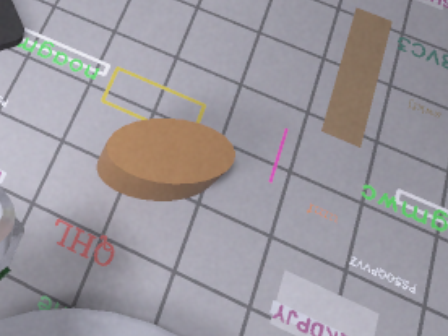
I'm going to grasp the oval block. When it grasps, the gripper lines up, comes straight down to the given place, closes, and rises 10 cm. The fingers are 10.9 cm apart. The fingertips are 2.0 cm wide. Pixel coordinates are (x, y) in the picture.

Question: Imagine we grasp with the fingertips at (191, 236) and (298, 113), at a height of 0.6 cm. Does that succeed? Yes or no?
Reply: No
